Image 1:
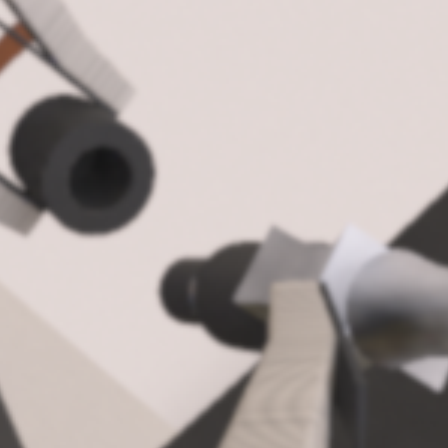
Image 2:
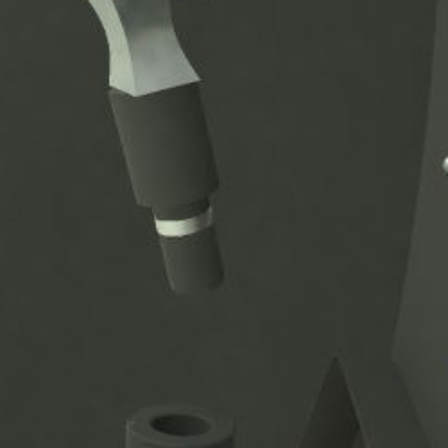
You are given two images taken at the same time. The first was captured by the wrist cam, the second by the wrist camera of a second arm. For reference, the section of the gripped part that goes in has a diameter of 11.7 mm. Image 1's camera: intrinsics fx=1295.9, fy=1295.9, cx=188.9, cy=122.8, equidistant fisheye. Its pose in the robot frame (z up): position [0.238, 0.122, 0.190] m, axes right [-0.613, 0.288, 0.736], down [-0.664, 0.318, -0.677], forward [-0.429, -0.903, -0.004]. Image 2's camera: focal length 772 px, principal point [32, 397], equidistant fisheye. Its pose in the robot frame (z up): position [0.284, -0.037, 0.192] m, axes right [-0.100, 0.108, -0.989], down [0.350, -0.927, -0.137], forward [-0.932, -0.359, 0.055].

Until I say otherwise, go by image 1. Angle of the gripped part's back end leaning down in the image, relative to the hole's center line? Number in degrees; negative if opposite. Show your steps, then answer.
Tip at [188, 290]
50 mm back along its center line: [341, 304]
If it were straight, that would be at [326, 411]
The difference has a component of 97.6 px up in the image
At about 6.6 px/mm, that's 97.6 / 6.6 = 14.8 mm
Its back end leans asin(14.8 / 50) = 17° that way, so its tip points down in the image
So: -17
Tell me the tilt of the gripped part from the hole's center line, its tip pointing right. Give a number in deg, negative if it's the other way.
-3
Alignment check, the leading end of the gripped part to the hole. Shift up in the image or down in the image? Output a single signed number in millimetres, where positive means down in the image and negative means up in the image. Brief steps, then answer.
Tip at [188, 290], hole at [100, 179]
Gap along the axis ≈ 25.8 mm
Pushed straight in, it lands at [136, 244]
Its miss has a component of 68.5 px down in the image
Scale that way ≈ 5.11 px/mm
Offset = 68.5 / 5.11 = 13.4 mm
So: -13.4
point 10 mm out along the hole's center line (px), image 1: [118, 194]
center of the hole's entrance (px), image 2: [181, 423]
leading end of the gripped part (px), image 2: [198, 283]
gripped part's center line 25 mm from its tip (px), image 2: [173, 170]
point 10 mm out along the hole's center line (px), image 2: [183, 376]
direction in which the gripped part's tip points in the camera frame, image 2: [0.28, 0.83, 0.48]
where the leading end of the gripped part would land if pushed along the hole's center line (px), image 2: [193, 398]
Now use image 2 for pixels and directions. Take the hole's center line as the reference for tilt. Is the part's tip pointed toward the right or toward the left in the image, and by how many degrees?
Toward the right, 13°
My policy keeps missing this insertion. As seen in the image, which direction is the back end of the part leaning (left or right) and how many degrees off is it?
Left, 13 degrees
